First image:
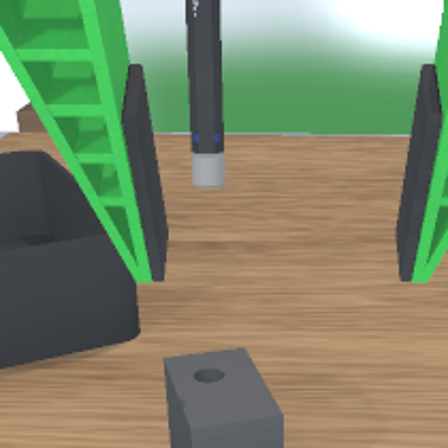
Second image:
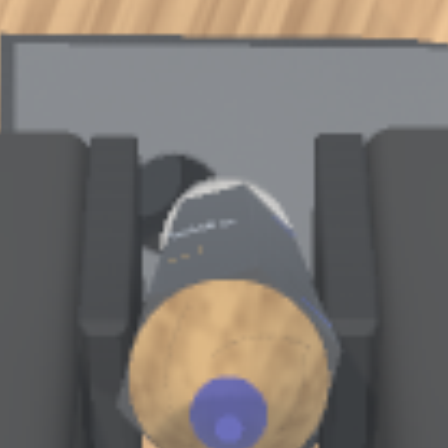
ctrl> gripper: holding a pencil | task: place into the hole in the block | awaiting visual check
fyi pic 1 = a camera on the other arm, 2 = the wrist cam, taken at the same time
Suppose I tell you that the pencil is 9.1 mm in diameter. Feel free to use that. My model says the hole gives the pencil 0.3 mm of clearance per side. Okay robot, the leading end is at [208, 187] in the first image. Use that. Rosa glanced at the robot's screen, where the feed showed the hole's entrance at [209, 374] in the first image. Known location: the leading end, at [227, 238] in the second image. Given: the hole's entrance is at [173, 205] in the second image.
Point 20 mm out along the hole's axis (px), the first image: [206, 315]

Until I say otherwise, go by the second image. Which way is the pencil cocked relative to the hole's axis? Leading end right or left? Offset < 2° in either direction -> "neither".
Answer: Right

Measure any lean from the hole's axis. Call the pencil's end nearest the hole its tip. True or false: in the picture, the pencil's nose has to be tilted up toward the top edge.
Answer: True

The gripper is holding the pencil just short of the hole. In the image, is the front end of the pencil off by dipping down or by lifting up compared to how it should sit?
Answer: down
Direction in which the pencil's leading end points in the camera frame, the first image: [0.00, 0.92, 0.39]
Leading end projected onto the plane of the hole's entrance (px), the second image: [150, 173]

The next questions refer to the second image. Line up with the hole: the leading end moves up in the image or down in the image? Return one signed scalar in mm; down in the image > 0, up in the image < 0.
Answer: +3

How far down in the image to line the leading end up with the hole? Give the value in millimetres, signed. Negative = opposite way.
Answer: +3
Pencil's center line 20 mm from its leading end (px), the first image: [206, 111]
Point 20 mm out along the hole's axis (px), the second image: [197, 227]
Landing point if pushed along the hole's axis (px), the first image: [217, 370]

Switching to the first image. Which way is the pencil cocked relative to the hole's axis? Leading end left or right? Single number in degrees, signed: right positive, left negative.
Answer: -1
